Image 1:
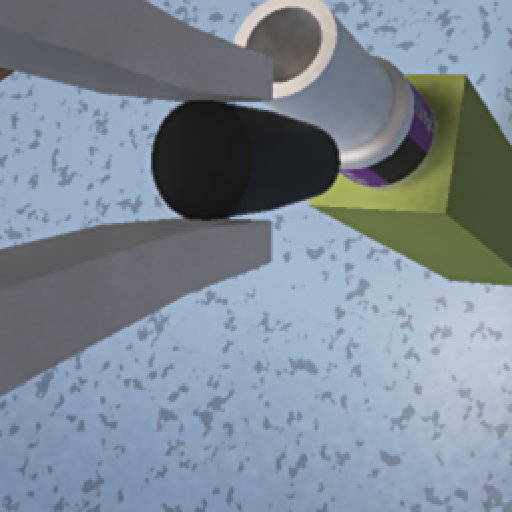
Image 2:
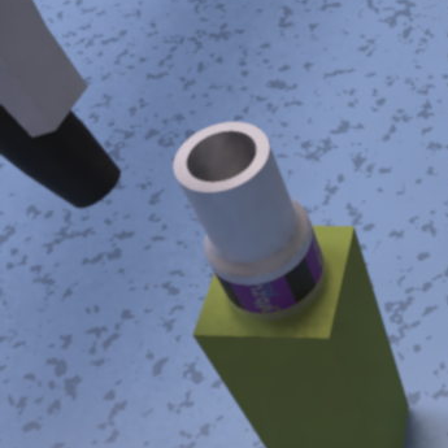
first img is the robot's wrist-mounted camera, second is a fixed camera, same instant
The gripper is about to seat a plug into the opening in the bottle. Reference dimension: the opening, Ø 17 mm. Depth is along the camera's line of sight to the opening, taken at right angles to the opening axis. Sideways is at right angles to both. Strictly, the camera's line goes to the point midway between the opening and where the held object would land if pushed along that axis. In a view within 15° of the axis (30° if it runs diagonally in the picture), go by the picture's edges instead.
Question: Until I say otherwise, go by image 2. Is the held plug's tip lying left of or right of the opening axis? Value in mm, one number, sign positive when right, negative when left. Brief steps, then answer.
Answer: Tip at (96, 186), opening at (221, 155)
Gap along the axis ≈ 3.4 mm
Pushed straight in, it lands at (102, 195)
Its miss has a component of 124.1 px left
Scale that way ≈ 4.45 px/mm
Offset = 124.1 / 4.45 = 27.9 mm
Answer: -27.9
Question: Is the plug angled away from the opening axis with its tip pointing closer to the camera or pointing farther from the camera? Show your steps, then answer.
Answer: Tip at (96, 186)
10 mm back along its center line: (66, 158)
If it were straight, that would be at (78, 158)
The difference has a component of 6.2 px farther from the camera
At about 2.9 px/mm, that's 6.2 / 2.9 = 2.1 mm
Its rear end leans asin(2.1 / 10) = 12° that way, so its tip points closer to the camera
Answer: closer
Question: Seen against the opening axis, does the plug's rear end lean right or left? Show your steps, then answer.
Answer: Tip at (96, 186)
10 mm back along its center line: (66, 158)
If it were straight, that would be at (78, 158)
The difference has a component of 11.5 px left
At about 4.91 px/mm, that's 11.5 / 4.91 = 2.3 mm
Its rear end leans asin(2.3 / 10) = 13° that way, so its tip points right
Answer: left
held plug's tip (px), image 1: (308, 161)
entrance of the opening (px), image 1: (283, 44)
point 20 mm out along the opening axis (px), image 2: (195, 97)
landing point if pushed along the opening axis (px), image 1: (317, 167)
